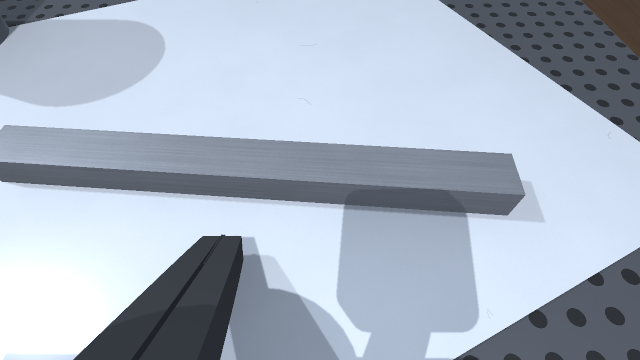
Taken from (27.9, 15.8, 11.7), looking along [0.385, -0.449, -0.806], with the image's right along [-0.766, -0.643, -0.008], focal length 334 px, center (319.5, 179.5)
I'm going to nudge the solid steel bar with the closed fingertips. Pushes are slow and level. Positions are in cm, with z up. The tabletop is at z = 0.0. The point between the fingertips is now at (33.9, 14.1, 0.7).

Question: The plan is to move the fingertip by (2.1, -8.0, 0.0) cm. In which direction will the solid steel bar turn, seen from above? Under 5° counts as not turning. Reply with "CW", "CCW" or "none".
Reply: CCW
